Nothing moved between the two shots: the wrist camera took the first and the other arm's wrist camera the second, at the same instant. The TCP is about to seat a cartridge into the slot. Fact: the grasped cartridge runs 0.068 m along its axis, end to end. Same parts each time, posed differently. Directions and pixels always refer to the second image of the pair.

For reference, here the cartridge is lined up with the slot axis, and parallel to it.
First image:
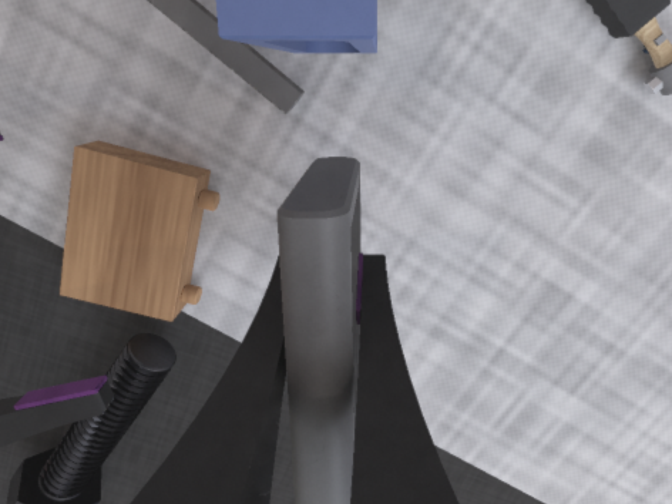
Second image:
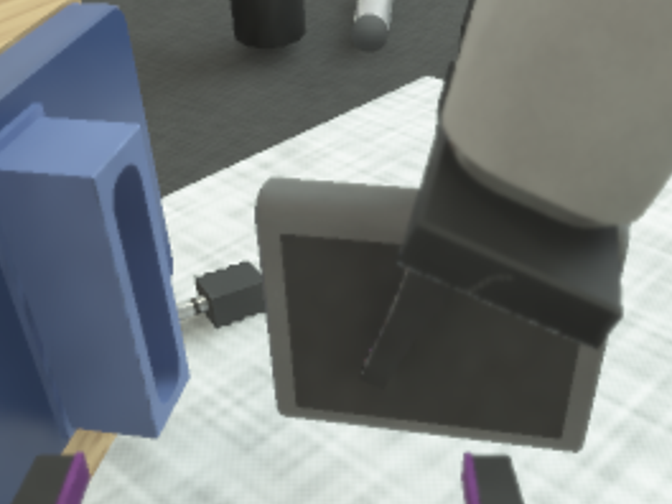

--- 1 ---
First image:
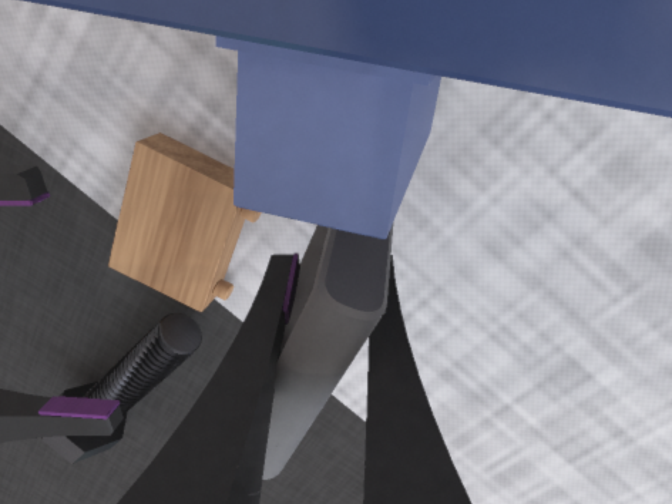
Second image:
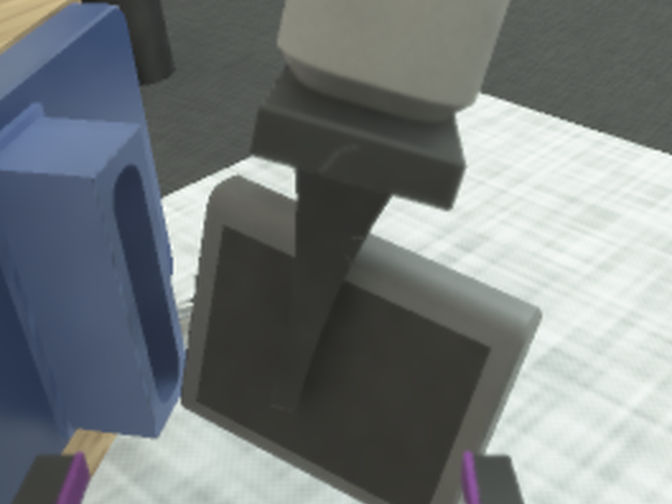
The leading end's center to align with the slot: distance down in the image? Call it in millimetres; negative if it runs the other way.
0.3
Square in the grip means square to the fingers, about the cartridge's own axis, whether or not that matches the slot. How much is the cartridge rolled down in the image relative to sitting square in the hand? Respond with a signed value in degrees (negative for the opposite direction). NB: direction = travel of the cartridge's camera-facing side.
4
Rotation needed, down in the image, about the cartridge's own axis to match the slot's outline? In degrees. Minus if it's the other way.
10
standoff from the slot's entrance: 11.8 mm

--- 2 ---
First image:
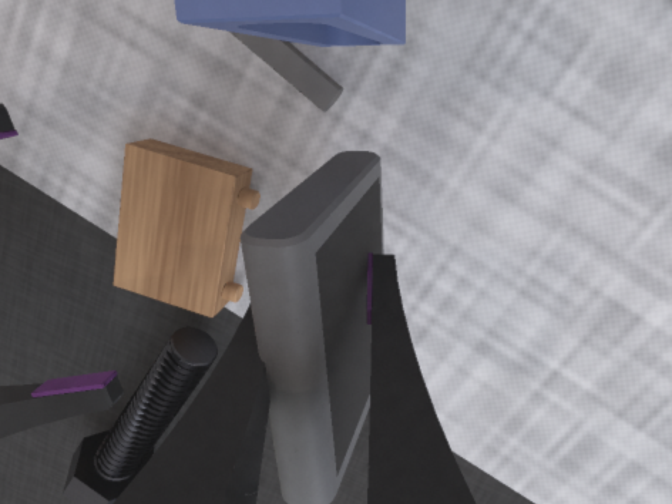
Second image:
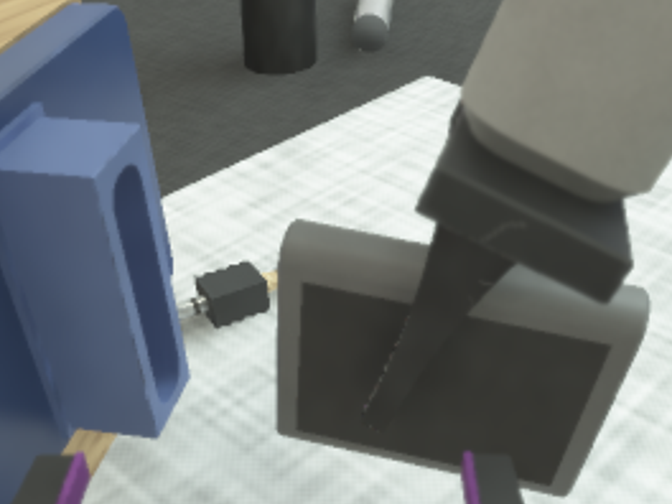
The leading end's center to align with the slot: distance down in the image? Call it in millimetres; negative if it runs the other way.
-6.0
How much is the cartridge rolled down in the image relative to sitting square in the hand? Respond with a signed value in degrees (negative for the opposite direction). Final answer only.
15
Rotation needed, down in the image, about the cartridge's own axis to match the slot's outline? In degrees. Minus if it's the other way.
-6
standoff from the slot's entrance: 30.5 mm

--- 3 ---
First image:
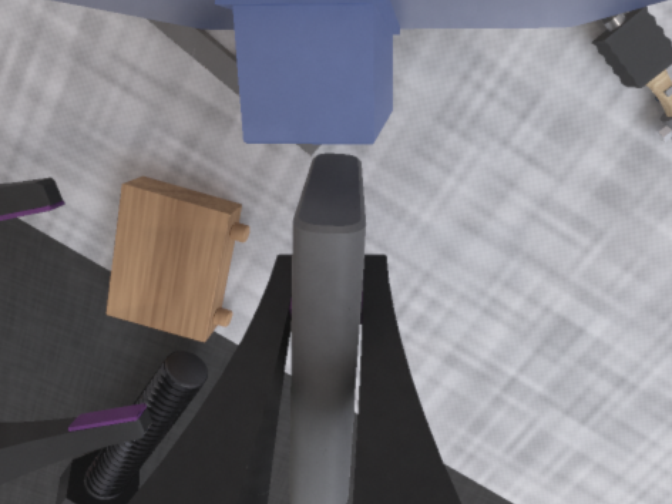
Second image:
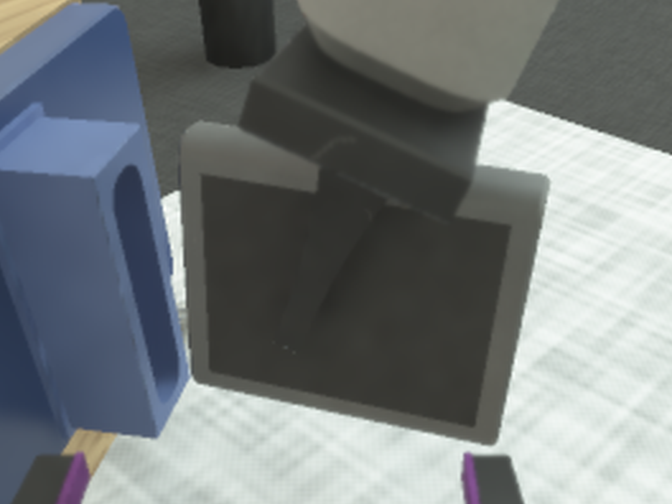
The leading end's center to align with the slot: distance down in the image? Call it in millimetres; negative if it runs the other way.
7.7
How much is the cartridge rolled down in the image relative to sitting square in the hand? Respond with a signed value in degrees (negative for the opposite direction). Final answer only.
-3
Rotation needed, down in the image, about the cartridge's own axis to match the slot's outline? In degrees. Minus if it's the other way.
7
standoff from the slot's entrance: 11.7 mm

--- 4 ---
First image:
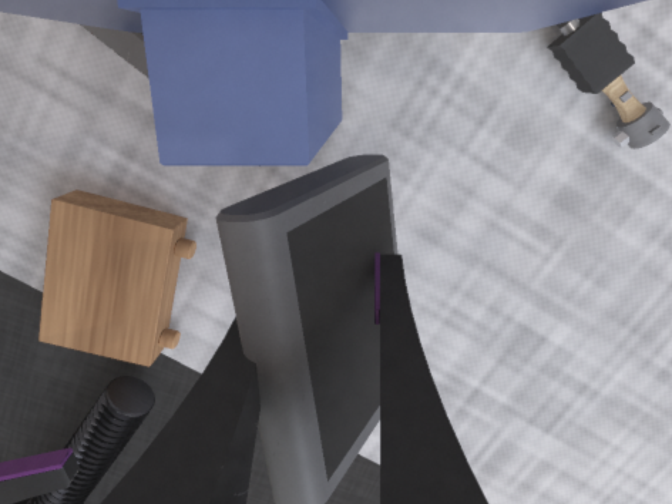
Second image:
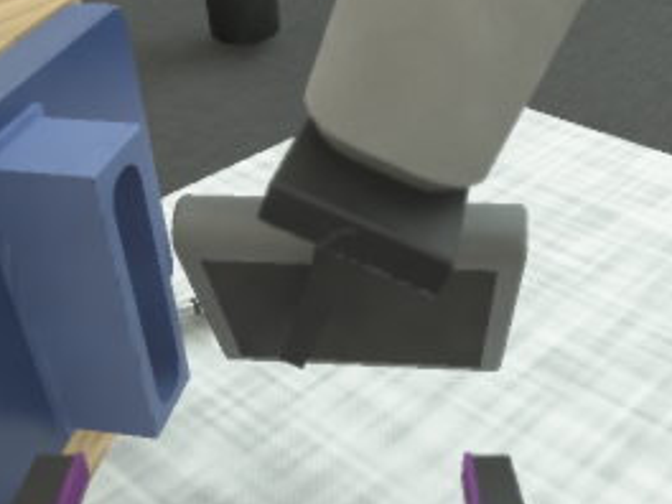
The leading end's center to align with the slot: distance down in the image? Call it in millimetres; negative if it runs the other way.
2.8
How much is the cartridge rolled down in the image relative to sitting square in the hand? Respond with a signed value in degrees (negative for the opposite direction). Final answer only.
25
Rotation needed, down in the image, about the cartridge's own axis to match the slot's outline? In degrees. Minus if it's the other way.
-25
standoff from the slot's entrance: 9.6 mm

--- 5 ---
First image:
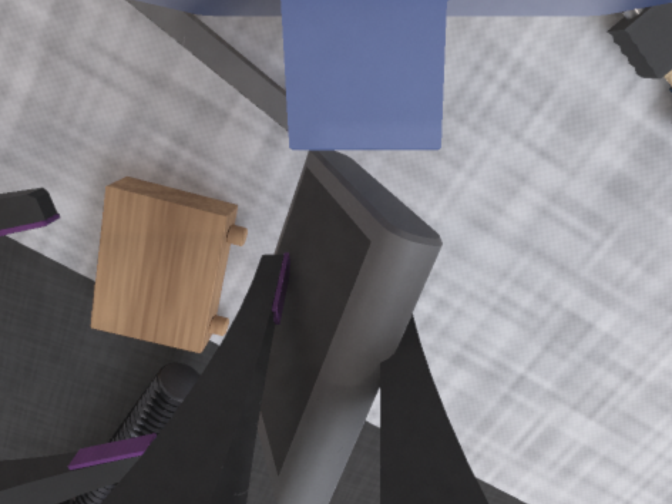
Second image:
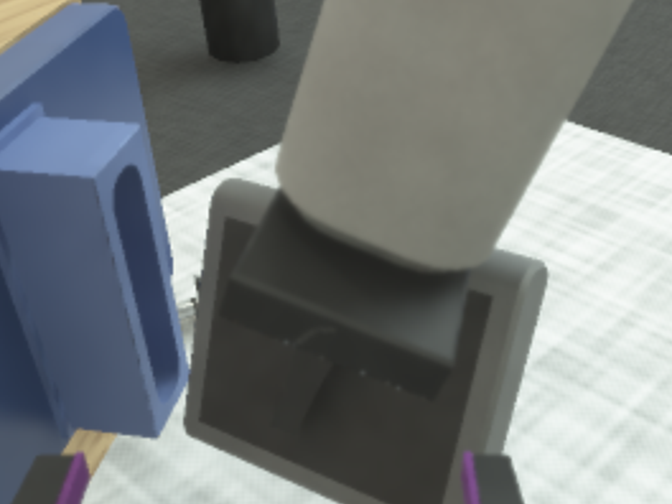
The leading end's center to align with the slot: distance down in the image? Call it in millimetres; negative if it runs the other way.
-2.5
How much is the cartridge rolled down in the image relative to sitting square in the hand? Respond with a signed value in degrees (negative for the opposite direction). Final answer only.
-25
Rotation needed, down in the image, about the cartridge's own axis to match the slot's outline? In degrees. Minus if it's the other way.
25
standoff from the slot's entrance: 14.3 mm
